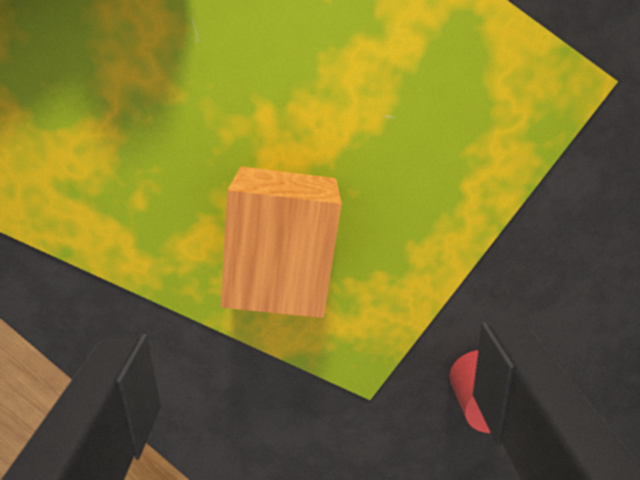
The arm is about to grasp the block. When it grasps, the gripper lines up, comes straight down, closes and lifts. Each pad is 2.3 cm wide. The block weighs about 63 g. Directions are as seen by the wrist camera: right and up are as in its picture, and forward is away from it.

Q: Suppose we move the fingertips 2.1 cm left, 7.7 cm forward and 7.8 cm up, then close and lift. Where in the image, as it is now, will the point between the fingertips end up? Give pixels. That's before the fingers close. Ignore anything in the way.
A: (269, 134)

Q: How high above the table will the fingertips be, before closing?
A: 2.1 cm

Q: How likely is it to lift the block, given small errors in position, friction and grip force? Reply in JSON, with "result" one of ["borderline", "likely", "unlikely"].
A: {"result": "unlikely"}

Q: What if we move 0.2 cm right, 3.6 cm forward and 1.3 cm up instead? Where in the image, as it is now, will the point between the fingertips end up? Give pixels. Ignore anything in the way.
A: (322, 298)
